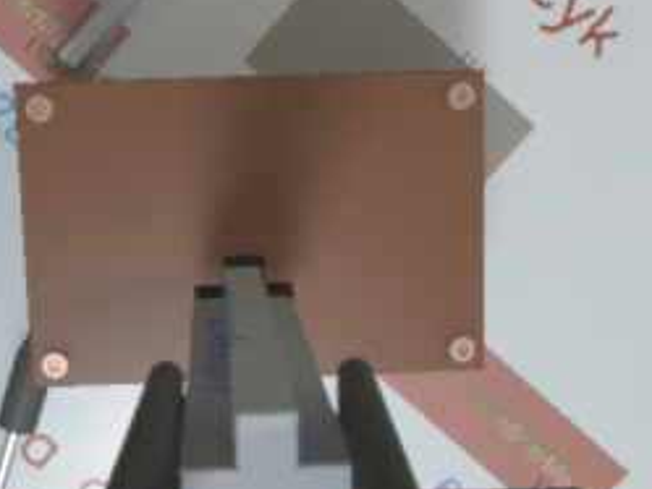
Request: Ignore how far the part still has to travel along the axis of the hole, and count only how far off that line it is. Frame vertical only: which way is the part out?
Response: Toward the top

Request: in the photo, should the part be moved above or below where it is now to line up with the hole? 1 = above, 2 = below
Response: 2
